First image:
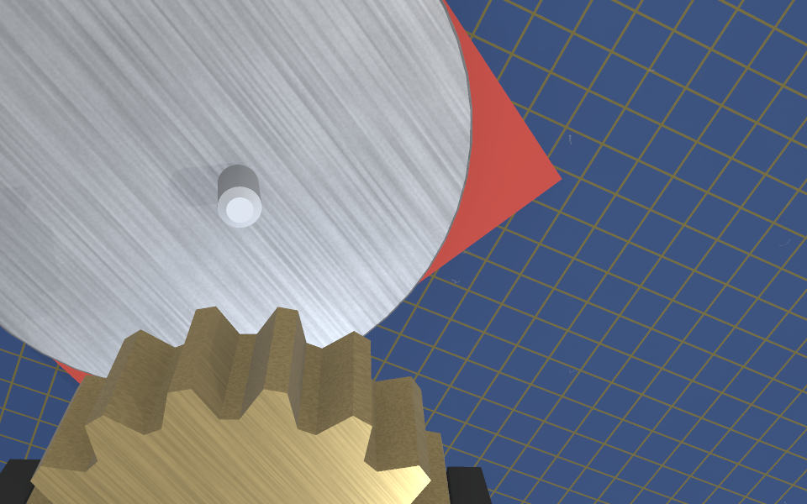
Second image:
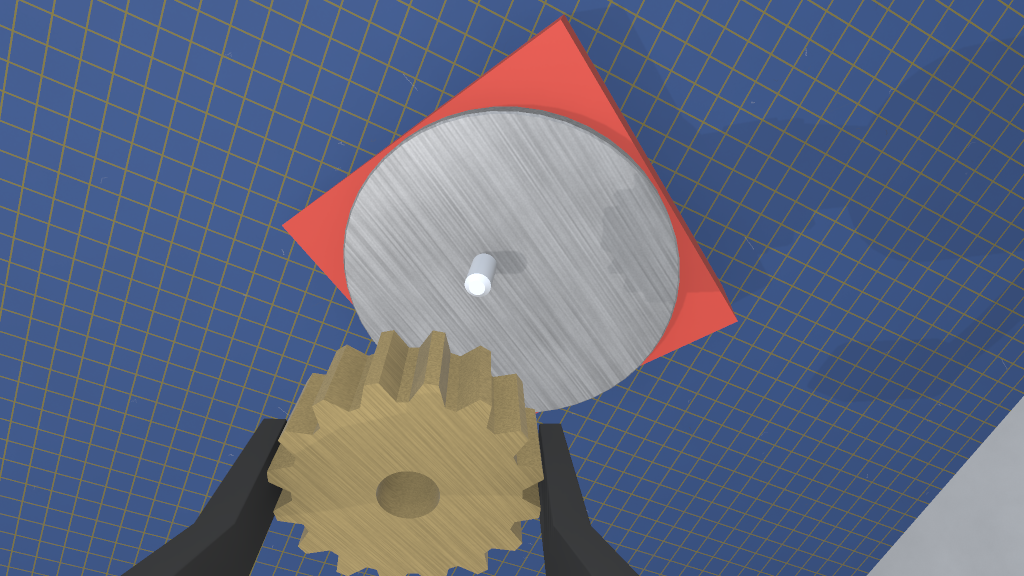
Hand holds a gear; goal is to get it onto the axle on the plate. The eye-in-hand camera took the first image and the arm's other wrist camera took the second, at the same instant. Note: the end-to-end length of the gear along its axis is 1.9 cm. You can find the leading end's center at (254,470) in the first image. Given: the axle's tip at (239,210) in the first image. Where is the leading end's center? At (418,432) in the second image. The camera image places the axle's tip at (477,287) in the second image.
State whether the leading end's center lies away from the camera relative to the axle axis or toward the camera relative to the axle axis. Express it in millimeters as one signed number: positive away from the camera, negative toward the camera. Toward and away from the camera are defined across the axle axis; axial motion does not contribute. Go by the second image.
-9.1

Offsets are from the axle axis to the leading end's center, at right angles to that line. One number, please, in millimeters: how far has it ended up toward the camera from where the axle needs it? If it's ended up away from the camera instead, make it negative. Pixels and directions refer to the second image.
+9.1 mm

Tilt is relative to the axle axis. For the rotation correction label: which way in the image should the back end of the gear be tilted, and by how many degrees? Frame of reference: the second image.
Left, 7°

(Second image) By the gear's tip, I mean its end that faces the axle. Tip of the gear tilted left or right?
Left

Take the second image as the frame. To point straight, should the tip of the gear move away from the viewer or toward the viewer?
toward

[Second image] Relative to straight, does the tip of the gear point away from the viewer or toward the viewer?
away
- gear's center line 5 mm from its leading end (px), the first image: (251,493)
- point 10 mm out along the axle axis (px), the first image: (240,225)
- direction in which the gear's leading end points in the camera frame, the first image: [-0.04, -0.43, 0.90]
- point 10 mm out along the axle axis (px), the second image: (472,300)
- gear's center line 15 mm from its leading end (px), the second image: (410,479)
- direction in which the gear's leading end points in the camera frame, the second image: [-0.04, -0.43, 0.90]
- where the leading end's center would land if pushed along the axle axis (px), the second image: (477,265)
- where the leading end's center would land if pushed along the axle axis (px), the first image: (240,247)

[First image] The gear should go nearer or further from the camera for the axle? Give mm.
Nearer, 9.4 mm.

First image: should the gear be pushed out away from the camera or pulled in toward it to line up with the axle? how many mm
pulled in toward the camera, 9.4 mm
